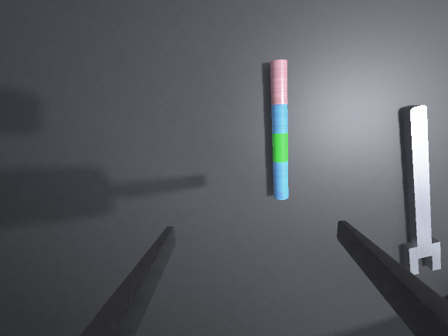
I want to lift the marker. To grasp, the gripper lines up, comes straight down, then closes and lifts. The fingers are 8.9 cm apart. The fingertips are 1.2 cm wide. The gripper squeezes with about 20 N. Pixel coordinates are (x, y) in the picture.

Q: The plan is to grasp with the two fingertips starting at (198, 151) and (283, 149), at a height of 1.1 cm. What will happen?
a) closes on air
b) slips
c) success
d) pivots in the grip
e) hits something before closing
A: e
